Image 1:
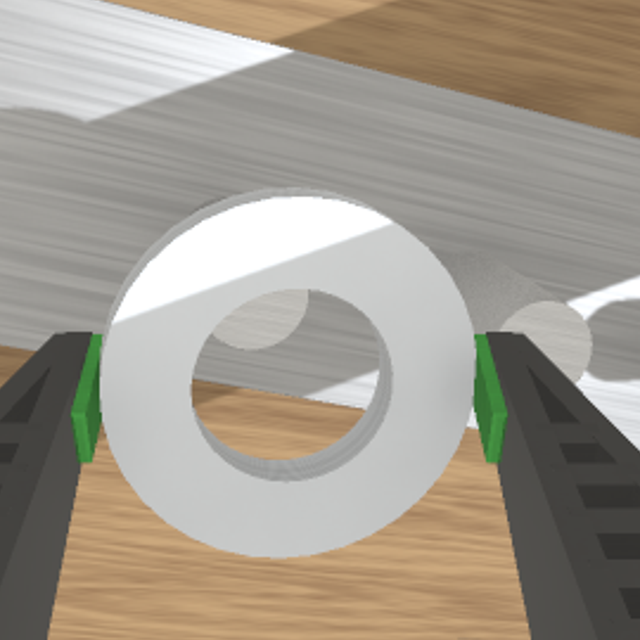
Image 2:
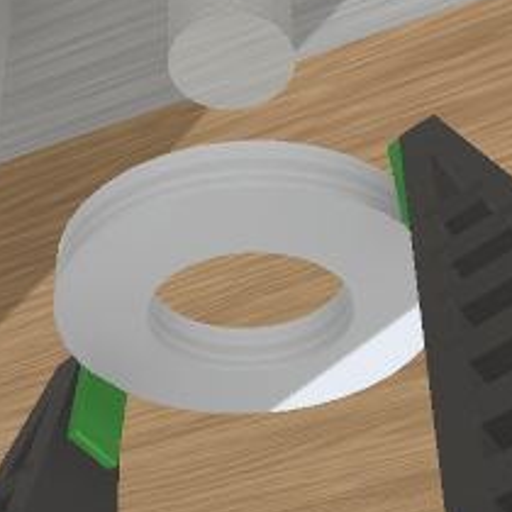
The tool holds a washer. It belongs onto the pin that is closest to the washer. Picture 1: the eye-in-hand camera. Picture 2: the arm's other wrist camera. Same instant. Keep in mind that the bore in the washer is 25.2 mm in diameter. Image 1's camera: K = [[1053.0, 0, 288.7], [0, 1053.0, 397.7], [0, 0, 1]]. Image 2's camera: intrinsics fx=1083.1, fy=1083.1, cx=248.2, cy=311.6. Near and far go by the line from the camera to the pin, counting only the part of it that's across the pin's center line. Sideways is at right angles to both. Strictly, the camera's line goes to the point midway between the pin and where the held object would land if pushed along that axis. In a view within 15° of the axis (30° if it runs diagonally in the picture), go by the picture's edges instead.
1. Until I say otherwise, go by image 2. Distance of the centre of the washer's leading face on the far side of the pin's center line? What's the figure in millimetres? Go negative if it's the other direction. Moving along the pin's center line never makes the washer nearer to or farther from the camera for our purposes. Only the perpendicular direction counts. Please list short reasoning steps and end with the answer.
Image 2: leading end at (248, 271), pin at (231, 63)
Image 1: leading end at (284, 370), pin at (252, 295)
Let g be the gap along the axis, d the offset away from image 2's camera, and s the offset to the right in image 2
s ≈ 0.9 mm
In image 2 it looks 25.3 mm out along the axis: 0.67 g + 0.74 d = 25.3
In image 1 it looks -0.9 mm across the axis (right is positive): 0.88 d - 0.48 s = -0.9
Solving: g = 38.3 mm, d = -0.5 mm
Final answer: -0.5
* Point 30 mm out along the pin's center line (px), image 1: (282, 351)
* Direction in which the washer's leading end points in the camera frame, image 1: [-0.17, -0.35, 0.92]
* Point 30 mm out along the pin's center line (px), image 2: (239, 223)
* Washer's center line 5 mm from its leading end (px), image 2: (250, 304)
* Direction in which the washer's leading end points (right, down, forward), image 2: [-0.04, -0.82, 0.57]
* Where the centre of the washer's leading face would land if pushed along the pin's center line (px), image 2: (237, 60)
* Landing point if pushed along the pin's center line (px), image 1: (246, 295)
